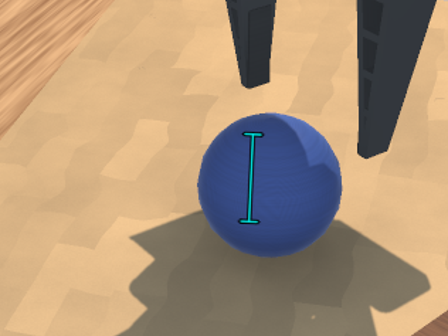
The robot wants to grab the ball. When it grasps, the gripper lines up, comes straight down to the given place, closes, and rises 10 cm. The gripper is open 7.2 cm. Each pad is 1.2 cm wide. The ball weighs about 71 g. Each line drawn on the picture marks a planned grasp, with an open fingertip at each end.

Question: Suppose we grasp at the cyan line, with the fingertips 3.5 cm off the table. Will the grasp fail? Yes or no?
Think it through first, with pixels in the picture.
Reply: Open fingertips: [249, 221] and [252, 134]
Way in: clear.
The fingers overlap it by 2.6 cm from their tips.
Width at the pads: 5.8 cm
Once gripped, the pads press on it about 10° from head-on.
Weight: about 71 g
Center of mass: [269, 185], 0.8 cm horizontally from the middle of where it's gripped
The pads can hold that.
Answer: No
